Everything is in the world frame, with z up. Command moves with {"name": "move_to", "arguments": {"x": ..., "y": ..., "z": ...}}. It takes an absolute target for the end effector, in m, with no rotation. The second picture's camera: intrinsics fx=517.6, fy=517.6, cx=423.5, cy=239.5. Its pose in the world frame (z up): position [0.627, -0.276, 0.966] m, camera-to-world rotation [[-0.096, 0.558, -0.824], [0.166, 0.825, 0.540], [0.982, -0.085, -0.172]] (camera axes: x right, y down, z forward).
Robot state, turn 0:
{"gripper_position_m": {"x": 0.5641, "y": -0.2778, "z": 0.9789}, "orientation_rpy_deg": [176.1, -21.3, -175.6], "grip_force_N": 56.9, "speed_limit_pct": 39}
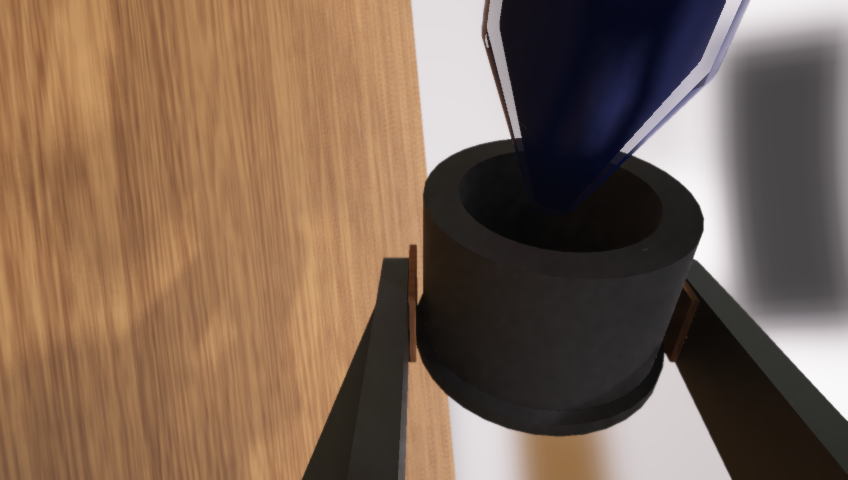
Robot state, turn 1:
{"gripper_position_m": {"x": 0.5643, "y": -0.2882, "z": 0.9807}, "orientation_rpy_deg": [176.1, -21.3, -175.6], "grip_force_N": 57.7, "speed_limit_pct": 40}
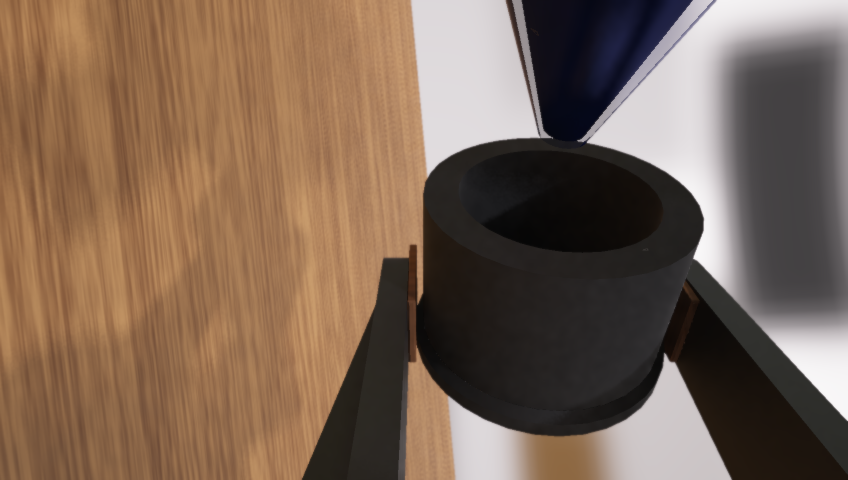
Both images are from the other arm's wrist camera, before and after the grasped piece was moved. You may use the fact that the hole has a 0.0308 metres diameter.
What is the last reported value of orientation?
[176.1, -21.3, -175.6]
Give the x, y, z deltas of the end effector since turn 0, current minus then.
{"x": 0.0002, "y": -0.0104, "z": 0.0018}
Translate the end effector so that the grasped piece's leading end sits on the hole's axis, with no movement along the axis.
{"name": "move_to", "arguments": {"x": 0.5607, "y": -0.2880, "z": 0.9821}}
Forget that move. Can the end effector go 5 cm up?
{"name": "move_to", "arguments": {"x": 0.5643, "y": -0.2882, "z": 1.0307}}
